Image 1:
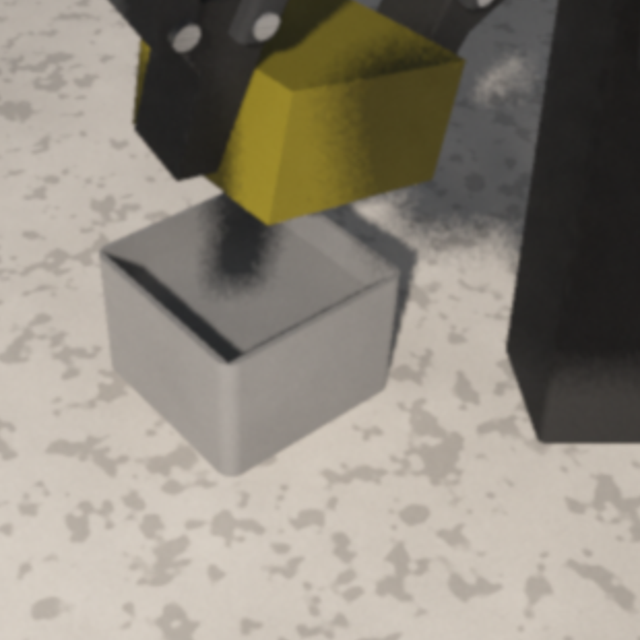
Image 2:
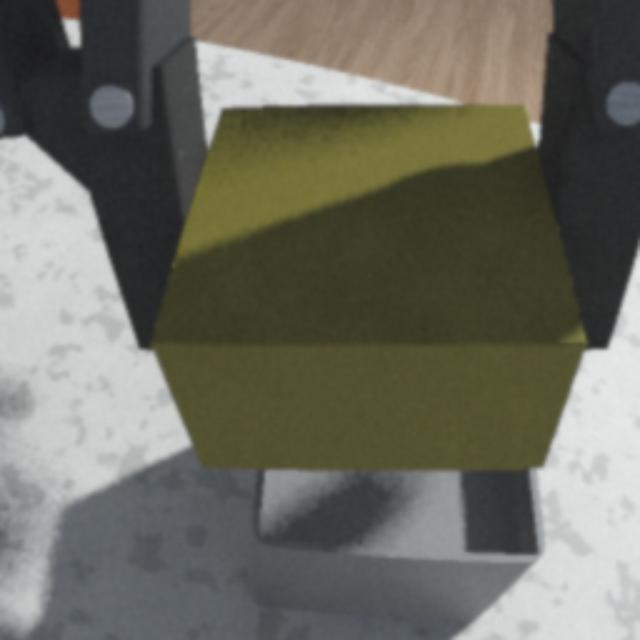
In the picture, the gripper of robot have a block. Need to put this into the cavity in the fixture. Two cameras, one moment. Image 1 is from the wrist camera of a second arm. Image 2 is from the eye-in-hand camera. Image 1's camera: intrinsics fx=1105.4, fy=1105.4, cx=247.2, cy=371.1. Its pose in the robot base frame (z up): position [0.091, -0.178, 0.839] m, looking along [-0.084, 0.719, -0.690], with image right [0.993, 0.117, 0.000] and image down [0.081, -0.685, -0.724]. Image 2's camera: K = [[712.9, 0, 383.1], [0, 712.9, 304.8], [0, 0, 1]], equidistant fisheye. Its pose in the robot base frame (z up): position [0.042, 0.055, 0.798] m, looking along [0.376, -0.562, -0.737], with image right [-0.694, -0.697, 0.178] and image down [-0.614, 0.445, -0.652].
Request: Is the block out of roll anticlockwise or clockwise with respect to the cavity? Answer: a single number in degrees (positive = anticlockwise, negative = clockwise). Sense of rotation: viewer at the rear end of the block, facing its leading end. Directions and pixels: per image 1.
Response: 0
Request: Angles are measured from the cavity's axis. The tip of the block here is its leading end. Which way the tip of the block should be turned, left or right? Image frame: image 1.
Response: It should be turned to the right.
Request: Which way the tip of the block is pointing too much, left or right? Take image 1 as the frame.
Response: It points too much to the left.
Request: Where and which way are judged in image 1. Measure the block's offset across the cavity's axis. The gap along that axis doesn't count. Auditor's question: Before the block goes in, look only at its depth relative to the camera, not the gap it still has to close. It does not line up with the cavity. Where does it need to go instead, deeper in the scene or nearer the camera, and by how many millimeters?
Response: Nearer the camera, 5 mm
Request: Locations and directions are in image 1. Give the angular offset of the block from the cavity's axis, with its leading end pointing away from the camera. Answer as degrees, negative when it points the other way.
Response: -6
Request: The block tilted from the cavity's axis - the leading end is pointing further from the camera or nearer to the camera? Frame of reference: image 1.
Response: nearer
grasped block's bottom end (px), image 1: (282, 152)
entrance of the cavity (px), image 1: (247, 262)
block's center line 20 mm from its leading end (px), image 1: (300, 52)
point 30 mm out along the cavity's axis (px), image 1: (247, 132)
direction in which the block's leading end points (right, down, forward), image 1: [-0.15, 0.79, 0.60]
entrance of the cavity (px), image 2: (402, 428)
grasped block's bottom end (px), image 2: (373, 338)
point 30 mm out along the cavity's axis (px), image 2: (448, 308)
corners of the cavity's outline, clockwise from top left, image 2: (283, 313), (512, 340), (539, 555), (259, 537)
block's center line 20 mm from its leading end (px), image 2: (370, 228)
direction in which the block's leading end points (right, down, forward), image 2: [0.01, 0.67, 0.74]
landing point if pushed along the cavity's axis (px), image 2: (350, 423)
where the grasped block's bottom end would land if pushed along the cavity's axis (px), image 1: (280, 246)
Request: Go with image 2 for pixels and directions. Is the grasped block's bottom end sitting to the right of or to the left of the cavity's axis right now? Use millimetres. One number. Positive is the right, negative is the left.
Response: -8
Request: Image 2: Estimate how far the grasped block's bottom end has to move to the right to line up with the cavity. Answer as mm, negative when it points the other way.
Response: 8
